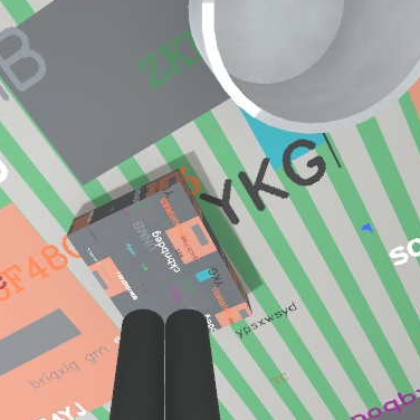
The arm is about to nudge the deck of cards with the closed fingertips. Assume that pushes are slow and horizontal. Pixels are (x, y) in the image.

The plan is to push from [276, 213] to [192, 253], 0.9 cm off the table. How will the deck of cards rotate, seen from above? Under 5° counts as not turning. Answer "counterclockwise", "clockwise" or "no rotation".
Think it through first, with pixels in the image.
In the image, it goes mostly left.
The center of mass is at [164, 267].
The push's line passes through the center of mass.
Pushing left, through the center of mass, slides it with almost no turn.
Answer: no rotation
